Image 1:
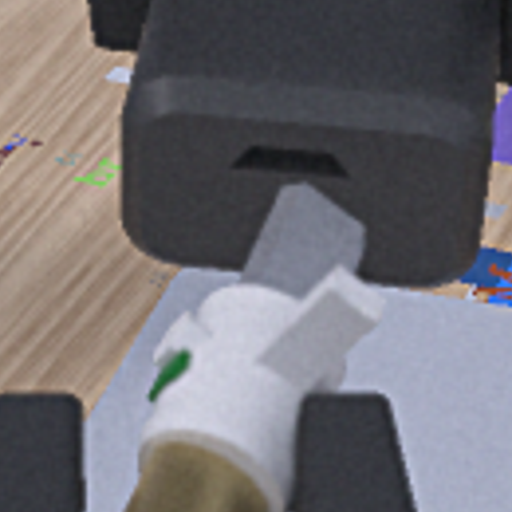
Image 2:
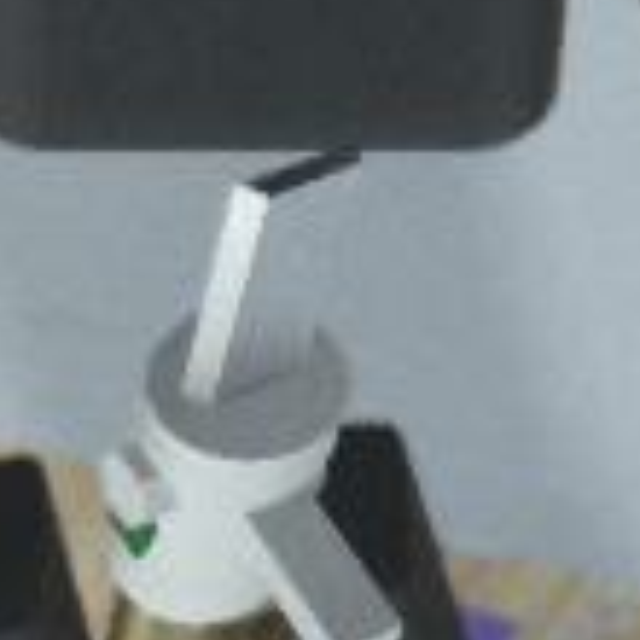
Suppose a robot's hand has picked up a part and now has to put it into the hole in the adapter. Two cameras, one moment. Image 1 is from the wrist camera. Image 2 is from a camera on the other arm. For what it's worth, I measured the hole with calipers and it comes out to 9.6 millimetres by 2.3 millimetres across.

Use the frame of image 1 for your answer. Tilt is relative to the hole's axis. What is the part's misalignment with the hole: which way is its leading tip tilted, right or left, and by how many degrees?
Right, 10 degrees

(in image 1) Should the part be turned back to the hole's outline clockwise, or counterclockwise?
counterclockwise

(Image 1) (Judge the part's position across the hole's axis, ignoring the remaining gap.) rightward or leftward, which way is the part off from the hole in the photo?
rightward

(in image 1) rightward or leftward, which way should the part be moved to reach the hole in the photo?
leftward

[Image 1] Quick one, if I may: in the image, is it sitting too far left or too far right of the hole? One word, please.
right
